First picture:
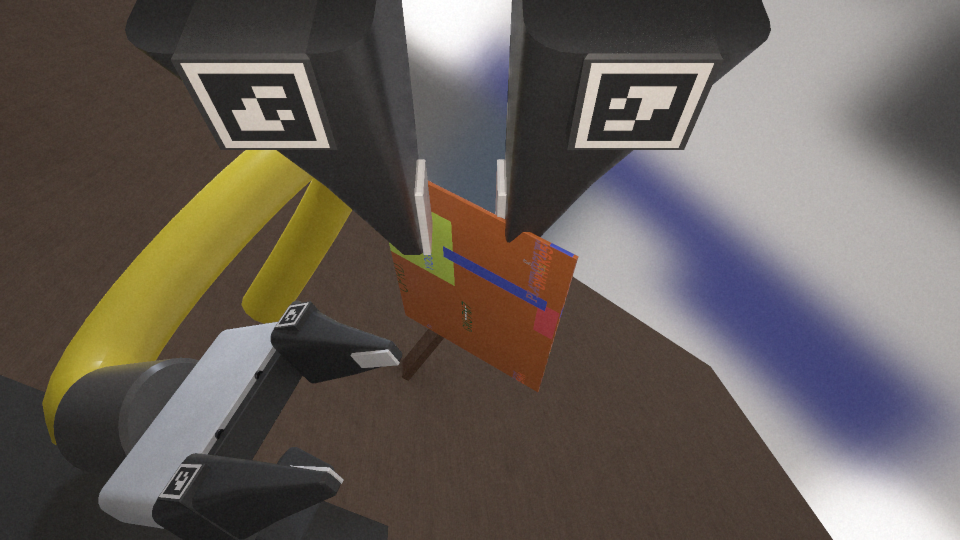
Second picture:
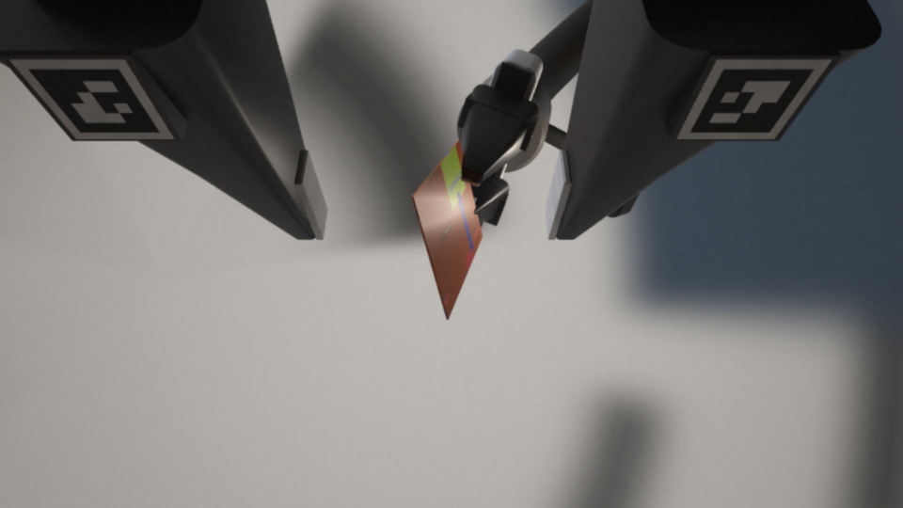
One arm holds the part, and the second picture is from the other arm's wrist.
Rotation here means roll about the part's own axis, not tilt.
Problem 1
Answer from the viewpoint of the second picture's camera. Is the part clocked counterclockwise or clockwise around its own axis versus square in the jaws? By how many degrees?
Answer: Counterclockwise, 32 degrees
